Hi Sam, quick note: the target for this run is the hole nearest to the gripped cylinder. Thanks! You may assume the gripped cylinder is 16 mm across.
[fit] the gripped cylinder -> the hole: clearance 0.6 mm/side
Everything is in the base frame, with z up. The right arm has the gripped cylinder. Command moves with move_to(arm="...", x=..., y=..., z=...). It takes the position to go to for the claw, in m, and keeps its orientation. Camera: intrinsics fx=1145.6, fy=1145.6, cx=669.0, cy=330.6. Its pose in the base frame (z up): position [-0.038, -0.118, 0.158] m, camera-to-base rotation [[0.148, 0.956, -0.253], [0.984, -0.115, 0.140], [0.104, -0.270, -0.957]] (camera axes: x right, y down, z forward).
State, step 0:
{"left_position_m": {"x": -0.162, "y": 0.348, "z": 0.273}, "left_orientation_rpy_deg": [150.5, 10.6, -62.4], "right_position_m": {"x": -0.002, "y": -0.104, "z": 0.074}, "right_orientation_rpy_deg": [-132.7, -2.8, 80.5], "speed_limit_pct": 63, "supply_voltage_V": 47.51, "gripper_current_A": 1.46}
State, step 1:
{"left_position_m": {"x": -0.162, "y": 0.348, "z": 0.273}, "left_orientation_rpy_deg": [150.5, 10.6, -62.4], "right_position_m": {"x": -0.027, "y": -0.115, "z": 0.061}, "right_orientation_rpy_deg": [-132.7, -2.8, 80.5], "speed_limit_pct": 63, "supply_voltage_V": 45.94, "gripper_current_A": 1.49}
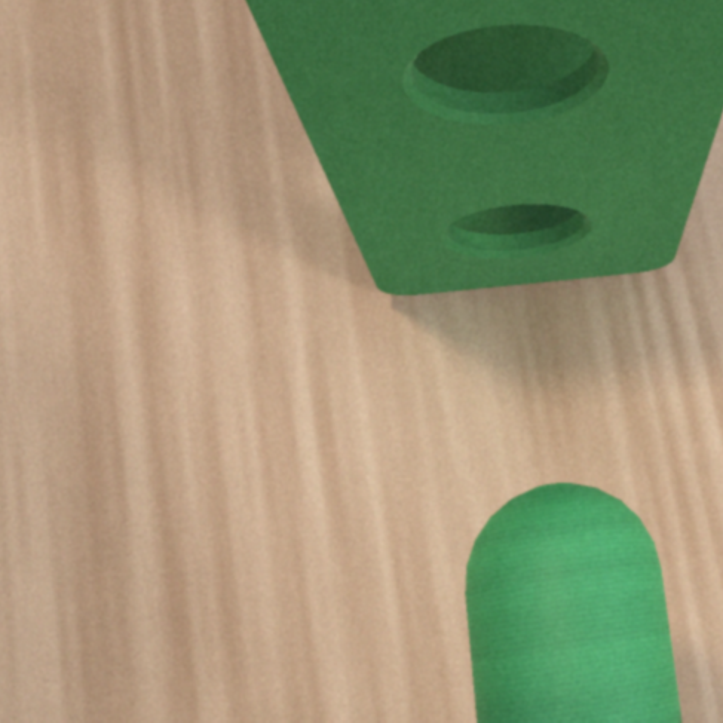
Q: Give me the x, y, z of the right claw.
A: {"x": -0.027, "y": -0.115, "z": 0.061}
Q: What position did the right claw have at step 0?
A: {"x": -0.002, "y": -0.104, "z": 0.074}
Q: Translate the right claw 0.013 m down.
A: move_to(arm="right", x=-0.027, y=-0.115, z=0.048)
